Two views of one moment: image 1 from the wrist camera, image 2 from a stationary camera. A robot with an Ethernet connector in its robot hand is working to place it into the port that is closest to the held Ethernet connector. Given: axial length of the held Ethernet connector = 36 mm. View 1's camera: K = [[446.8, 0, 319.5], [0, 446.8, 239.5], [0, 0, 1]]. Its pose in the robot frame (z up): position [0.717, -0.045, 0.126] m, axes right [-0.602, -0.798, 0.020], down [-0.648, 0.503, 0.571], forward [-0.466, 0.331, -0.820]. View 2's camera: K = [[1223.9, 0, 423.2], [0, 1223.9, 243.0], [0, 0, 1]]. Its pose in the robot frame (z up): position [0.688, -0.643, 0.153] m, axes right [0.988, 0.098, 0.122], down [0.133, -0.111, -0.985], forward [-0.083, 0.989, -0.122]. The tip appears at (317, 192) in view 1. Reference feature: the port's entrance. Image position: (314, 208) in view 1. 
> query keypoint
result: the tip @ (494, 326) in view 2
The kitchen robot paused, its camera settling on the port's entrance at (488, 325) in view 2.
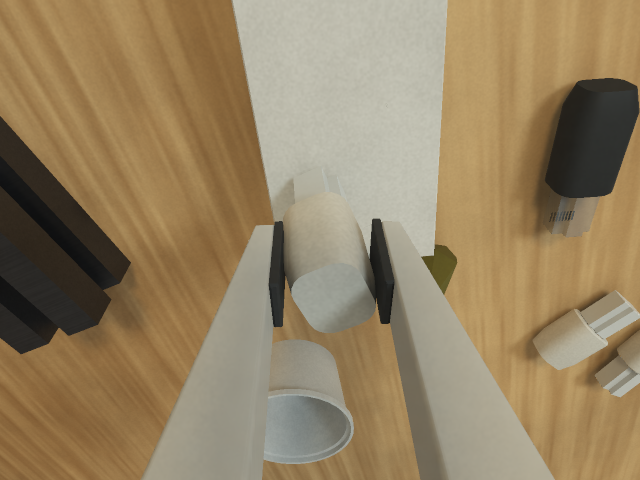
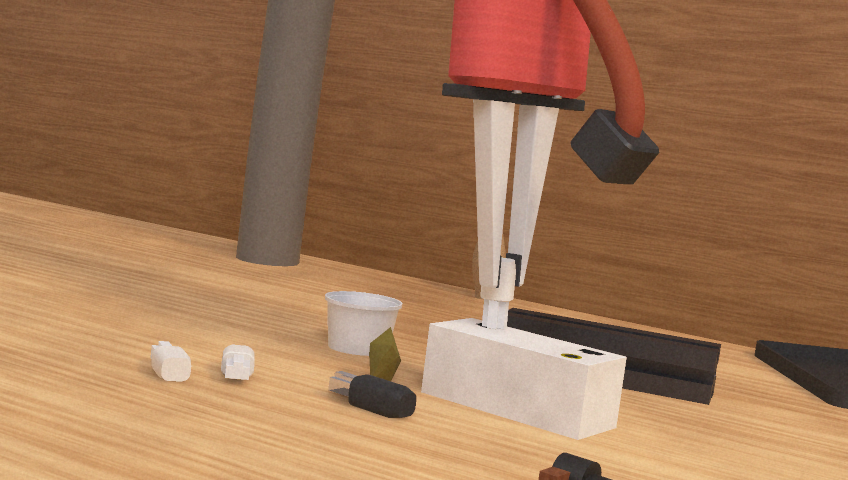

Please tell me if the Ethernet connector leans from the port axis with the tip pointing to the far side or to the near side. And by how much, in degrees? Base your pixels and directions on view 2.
far side, 3°
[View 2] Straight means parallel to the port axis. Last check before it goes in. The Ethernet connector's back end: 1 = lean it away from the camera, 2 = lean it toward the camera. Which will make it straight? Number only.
1
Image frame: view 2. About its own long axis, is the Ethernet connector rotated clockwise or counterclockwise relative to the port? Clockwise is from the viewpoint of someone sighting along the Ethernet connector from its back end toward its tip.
counterclockwise
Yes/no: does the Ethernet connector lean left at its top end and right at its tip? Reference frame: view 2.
yes
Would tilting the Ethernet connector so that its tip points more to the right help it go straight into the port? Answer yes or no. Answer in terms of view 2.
no
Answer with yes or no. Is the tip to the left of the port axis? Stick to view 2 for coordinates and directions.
no
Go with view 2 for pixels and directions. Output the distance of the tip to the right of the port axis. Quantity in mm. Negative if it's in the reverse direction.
3
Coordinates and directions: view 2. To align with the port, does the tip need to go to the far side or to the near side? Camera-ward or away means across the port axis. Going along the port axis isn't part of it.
far side
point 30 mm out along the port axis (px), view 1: (315, 296)
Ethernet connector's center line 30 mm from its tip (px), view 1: (331, 277)
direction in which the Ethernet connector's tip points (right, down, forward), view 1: [-0.08, -0.57, 0.82]
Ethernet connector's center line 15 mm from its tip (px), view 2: (496, 298)
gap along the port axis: 1 mm
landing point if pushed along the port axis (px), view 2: (494, 327)
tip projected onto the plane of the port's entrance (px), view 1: (317, 191)
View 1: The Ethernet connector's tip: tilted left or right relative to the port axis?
left
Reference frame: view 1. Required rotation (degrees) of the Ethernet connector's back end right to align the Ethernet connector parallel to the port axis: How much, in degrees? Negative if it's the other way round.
-3
